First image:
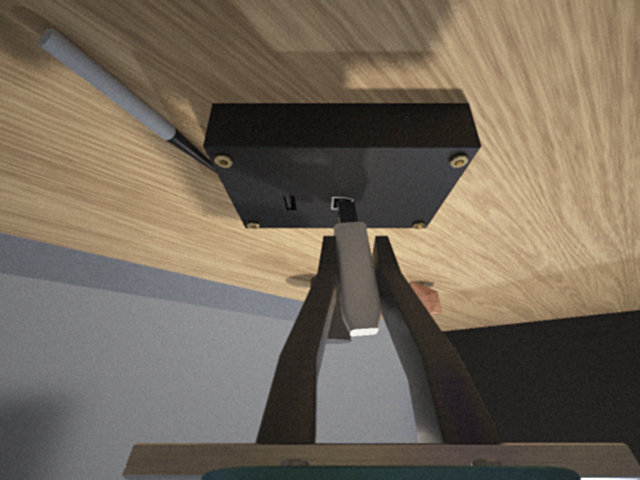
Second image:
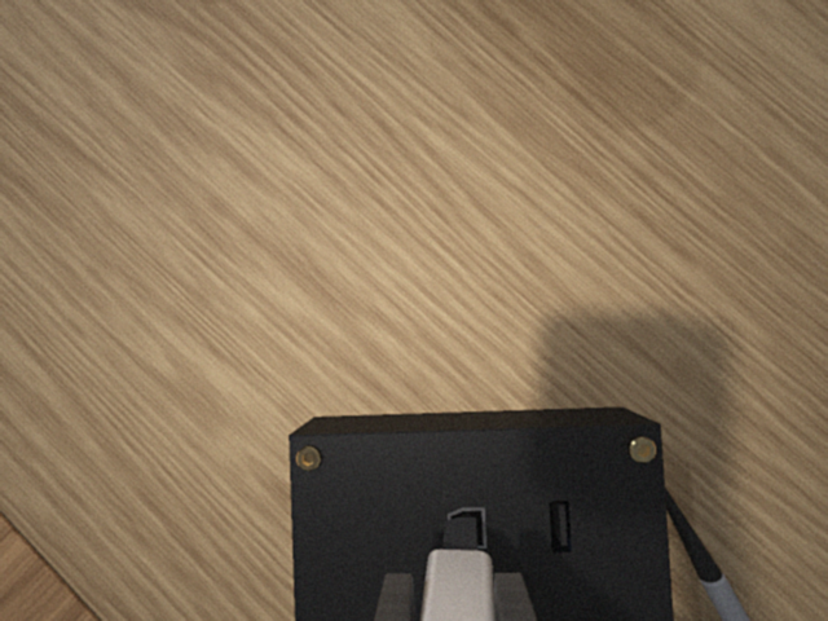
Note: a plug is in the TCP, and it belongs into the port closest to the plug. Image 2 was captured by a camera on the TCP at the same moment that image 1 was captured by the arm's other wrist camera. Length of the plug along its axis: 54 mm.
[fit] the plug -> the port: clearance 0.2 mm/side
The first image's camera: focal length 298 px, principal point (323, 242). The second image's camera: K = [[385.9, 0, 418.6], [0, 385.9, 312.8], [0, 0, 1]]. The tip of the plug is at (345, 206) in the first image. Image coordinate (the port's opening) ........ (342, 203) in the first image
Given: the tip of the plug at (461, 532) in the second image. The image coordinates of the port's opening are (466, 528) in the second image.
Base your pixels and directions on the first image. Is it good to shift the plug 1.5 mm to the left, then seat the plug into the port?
No. Swing the plug's tail end 5° to the left and 8° further from the camera, pivoting on its tip. Then make that move, and slide it straight in.
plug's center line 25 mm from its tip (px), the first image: (353, 257)
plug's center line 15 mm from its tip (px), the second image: (459, 582)
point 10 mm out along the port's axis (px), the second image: (469, 552)
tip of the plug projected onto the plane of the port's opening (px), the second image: (460, 528)
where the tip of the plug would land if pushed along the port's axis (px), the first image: (345, 203)

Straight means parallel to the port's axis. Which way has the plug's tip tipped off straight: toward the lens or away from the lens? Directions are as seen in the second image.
Toward the lens, by 8°.
